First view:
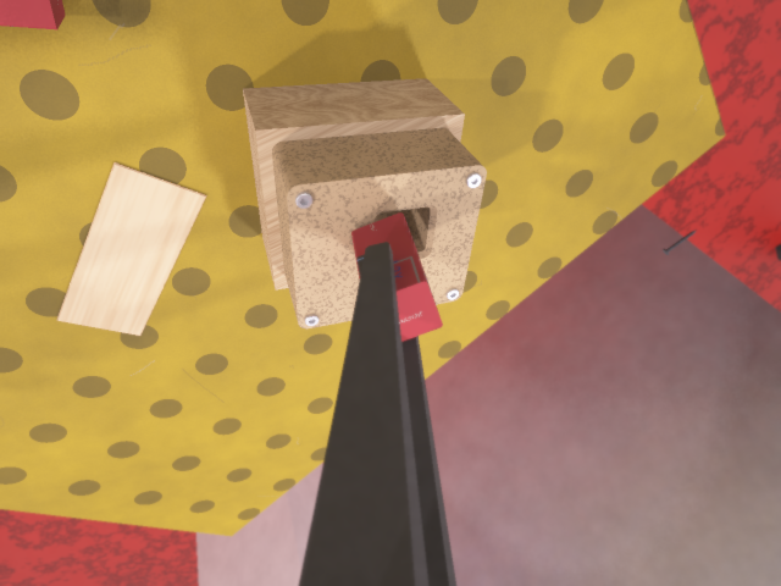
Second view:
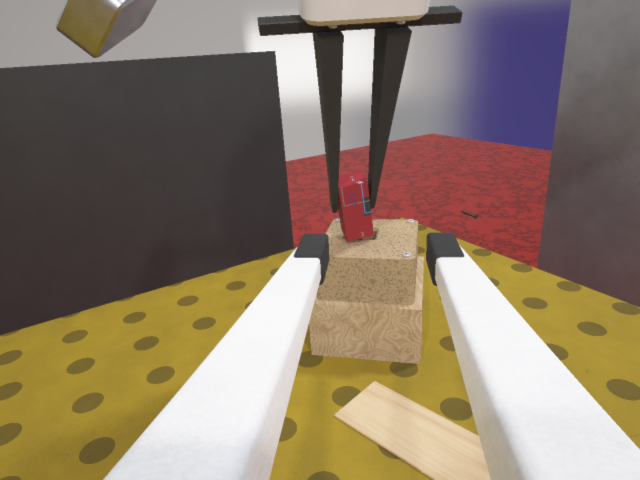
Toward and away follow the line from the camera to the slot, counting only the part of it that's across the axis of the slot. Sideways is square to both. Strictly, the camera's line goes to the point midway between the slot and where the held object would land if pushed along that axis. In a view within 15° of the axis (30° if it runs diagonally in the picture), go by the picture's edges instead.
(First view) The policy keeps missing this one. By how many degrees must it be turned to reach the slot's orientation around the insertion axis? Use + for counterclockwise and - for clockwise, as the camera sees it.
-21°
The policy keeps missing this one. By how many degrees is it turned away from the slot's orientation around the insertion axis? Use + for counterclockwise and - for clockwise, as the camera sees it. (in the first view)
21°
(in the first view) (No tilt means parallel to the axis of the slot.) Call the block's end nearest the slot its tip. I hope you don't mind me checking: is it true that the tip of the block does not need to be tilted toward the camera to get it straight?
No
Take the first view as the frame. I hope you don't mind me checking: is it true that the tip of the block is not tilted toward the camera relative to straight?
Yes
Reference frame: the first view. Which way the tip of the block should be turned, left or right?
It should be turned to the left.
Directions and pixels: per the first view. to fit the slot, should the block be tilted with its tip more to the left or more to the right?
left
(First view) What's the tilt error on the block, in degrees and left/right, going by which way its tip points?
7° right
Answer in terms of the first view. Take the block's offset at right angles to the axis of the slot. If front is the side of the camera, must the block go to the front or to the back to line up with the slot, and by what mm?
To the back, 5.6 mm.
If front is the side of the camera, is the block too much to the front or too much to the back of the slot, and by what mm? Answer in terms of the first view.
Too much to the front, 5.6 mm.
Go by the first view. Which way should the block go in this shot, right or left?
It should go right.
